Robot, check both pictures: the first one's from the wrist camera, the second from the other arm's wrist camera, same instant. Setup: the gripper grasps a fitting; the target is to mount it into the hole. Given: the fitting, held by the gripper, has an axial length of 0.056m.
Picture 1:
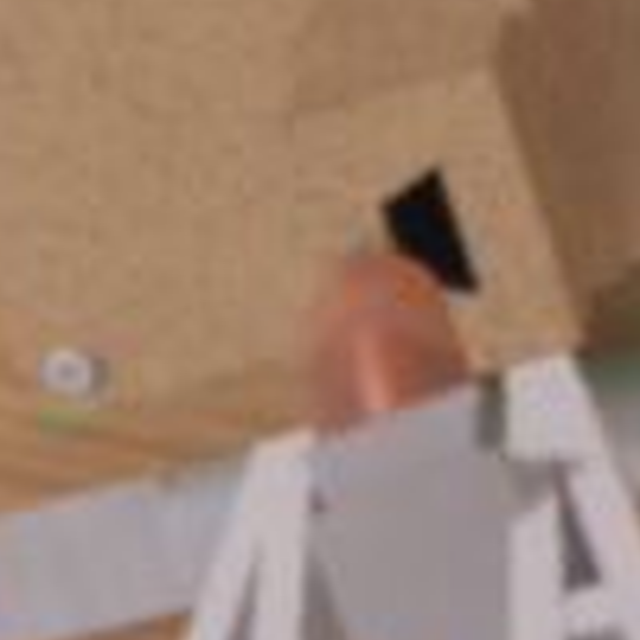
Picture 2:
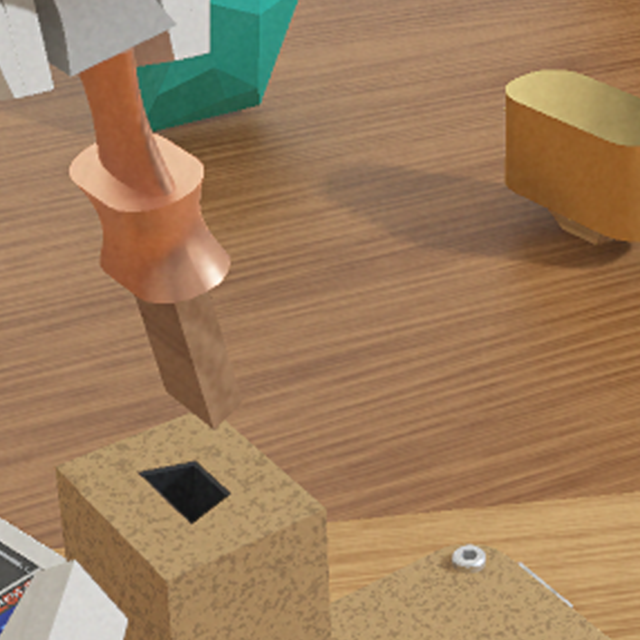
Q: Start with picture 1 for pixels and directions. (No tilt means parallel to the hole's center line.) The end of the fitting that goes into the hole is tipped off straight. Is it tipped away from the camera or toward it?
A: away

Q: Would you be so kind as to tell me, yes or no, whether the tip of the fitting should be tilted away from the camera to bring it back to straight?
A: No

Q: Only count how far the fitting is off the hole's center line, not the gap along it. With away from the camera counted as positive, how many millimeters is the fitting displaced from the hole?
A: 1.6 mm

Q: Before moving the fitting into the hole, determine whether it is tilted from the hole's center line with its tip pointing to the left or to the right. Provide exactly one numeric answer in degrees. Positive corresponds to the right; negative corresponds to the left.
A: -9.1

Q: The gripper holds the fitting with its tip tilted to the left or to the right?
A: The tip is tilted to the left.

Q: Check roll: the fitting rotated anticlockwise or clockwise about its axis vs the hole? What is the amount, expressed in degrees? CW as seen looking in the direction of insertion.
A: Anticlockwise, 1.7 deg

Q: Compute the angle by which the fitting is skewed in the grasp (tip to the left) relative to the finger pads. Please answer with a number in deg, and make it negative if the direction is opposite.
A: 14.1
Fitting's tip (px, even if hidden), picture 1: x=376, y=286
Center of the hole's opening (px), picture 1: x=426, y=237
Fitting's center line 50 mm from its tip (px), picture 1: x=428, y=536
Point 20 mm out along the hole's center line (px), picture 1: x=396, y=324
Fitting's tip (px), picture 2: x=208, y=401
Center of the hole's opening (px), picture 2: x=188, y=487
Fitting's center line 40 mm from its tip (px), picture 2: x=108, y=82
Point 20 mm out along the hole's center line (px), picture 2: x=176, y=328
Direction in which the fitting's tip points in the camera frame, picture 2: [0.12, 0.84, 0.53]
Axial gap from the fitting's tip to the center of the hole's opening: 10.0 mm
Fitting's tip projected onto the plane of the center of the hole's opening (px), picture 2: x=213, y=478
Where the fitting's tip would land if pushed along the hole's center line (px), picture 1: x=392, y=245

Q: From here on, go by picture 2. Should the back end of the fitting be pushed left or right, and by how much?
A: Right, 10.1°

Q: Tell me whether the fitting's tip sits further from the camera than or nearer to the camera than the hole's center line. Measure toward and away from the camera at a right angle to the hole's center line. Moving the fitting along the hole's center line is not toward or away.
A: Further

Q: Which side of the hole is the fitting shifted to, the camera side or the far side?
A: The far side, 1.1 mm.
